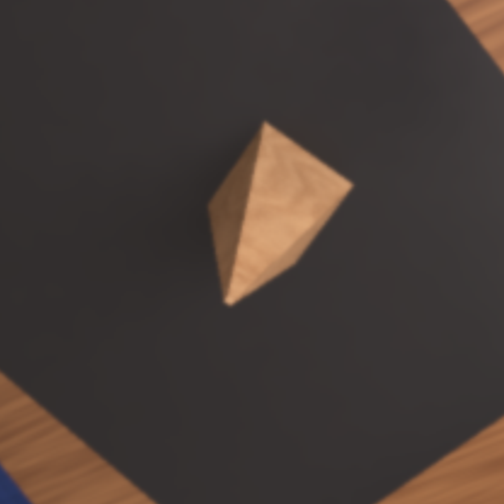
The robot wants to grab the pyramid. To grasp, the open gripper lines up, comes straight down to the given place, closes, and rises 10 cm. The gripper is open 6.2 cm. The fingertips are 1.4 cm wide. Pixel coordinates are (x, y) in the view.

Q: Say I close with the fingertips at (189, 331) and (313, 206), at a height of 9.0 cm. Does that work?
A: Yes.
